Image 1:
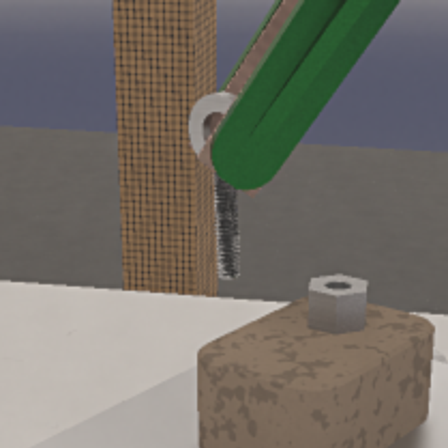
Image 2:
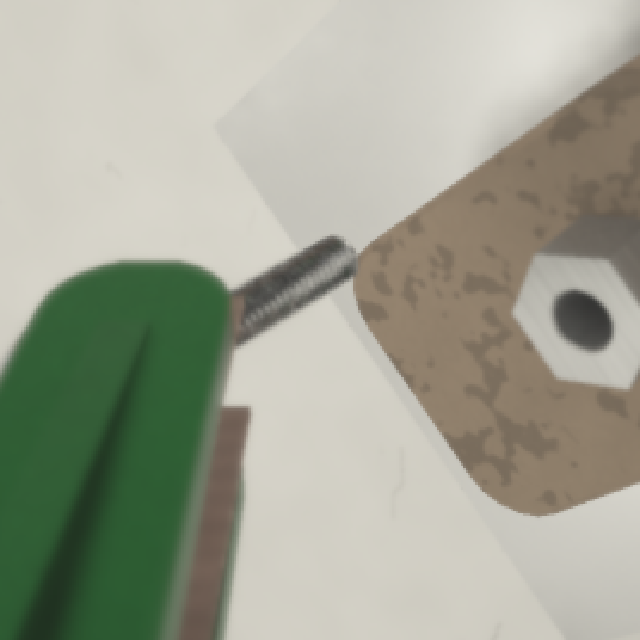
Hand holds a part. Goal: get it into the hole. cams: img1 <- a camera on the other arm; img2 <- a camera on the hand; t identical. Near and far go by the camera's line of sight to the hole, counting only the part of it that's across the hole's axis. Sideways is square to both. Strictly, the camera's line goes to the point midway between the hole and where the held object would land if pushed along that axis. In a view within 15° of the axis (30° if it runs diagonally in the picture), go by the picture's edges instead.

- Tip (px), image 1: (229, 275)
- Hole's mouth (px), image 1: (338, 285)
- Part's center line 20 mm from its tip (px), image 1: (224, 158)
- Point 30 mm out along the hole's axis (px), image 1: (345, 110)
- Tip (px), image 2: (340, 257)
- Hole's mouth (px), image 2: (581, 321)
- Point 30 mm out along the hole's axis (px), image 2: (315, 577)
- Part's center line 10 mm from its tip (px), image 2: (251, 309)
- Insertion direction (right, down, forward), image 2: [0.58, -0.37, 0.73]
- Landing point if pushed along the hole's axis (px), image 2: (361, 243)
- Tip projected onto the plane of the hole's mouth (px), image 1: (229, 290)
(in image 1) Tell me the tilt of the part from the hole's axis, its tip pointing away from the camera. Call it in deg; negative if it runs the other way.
-1.2
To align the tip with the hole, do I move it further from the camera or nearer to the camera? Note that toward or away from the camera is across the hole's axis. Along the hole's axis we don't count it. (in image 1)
Further
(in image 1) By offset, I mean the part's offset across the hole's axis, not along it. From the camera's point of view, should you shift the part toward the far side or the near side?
The far side
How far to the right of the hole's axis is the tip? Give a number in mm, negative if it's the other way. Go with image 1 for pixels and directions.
-19.2
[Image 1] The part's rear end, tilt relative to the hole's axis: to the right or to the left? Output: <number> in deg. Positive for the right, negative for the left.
-2.6
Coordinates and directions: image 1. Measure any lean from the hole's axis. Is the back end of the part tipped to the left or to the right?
left
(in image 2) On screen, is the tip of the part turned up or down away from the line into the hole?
down
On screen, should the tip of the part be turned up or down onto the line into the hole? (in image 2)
up
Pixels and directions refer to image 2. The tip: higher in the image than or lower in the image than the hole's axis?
Higher
